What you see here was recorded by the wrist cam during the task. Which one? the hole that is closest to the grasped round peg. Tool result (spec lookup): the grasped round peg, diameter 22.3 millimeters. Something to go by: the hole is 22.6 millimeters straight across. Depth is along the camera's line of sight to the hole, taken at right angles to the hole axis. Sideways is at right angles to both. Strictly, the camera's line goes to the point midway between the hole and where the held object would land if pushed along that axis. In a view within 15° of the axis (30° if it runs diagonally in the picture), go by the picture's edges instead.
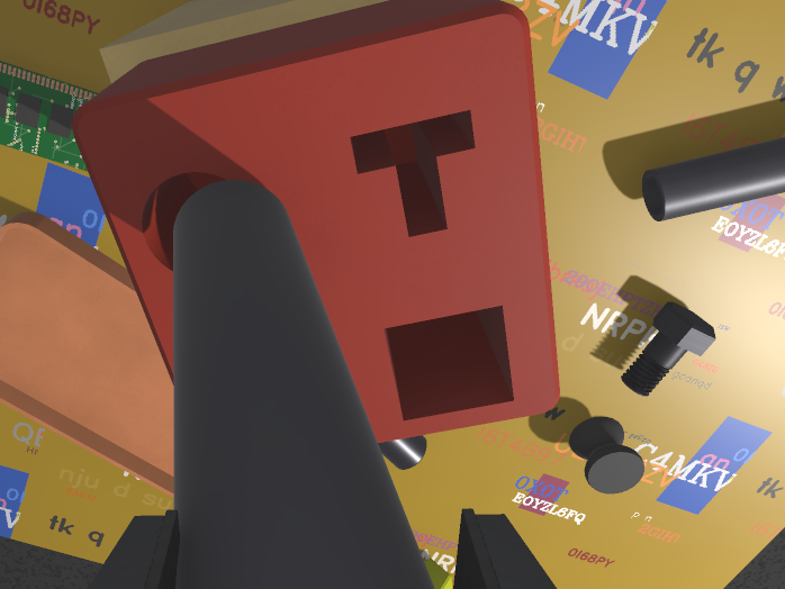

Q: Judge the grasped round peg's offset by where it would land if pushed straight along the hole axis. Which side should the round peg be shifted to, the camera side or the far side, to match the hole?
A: The far side, 2 mm.
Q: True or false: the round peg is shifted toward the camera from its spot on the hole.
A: True
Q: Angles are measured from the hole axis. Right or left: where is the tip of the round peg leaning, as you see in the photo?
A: left
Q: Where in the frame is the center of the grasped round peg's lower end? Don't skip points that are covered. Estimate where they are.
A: [232, 231]
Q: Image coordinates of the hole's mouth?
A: [200, 228]
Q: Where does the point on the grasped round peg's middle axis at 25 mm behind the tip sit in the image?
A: [244, 294]
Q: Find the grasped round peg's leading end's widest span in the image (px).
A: 97
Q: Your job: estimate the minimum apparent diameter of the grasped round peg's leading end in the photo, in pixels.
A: 87
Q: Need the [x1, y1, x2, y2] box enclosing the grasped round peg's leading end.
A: [183, 186, 279, 274]
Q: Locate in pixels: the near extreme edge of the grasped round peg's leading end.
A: [247, 188]
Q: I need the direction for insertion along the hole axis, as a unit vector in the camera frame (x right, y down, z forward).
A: [0.00, -0.45, 0.89]
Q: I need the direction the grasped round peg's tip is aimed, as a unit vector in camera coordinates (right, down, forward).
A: [-0.19, -0.46, 0.87]
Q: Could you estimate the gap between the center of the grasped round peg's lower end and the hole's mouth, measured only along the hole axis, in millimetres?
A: 2
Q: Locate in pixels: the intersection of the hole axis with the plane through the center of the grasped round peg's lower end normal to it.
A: [199, 231]
